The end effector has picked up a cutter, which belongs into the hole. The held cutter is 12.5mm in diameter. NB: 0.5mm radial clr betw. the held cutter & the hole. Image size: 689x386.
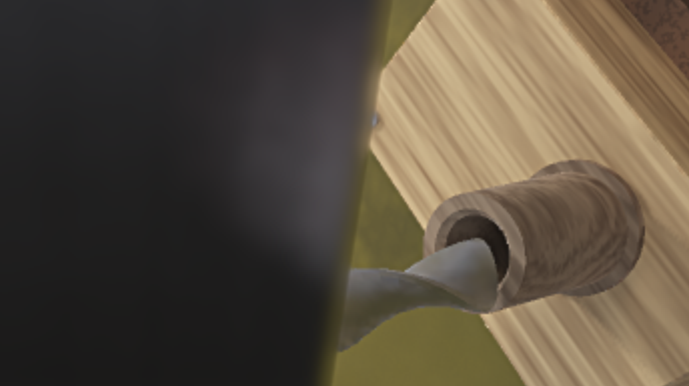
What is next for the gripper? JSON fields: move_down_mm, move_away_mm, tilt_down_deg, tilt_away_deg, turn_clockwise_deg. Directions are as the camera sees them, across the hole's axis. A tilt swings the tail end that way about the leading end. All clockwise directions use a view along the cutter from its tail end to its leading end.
{"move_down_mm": -3.8, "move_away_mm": 3.6, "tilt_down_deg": 0, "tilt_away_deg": 0, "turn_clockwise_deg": 0}
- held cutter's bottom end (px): [483, 274]
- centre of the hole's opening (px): [471, 254]
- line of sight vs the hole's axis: 42°
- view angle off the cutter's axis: 42°
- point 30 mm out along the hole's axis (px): [337, 287]
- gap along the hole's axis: 0.26 cm
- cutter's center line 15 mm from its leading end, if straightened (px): [417, 291]
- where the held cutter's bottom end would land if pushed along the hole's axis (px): [494, 271]
